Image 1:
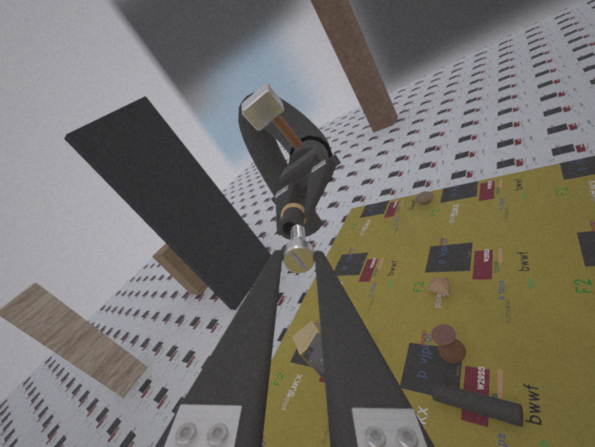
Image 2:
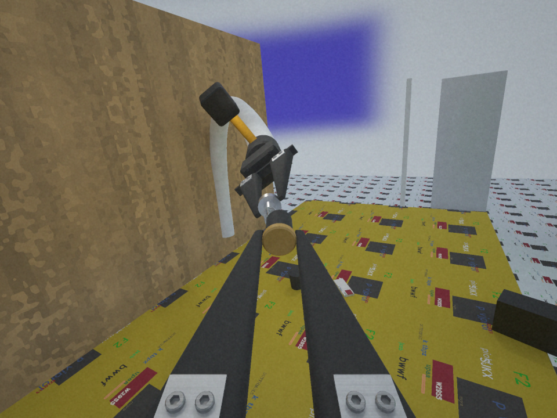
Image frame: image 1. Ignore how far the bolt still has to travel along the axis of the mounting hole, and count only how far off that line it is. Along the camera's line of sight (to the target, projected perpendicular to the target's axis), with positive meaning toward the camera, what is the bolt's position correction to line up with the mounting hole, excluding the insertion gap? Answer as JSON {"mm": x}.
{"mm": -3}

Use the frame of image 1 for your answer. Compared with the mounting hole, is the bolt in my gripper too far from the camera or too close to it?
It's too close to the camera.

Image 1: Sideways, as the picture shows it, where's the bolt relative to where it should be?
Too far right

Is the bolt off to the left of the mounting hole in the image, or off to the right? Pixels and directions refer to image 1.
It's off to the right.

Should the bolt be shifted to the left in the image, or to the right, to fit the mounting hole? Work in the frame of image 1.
It should be shifted to the left.

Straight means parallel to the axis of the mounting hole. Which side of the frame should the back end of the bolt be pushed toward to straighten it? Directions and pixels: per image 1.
Left
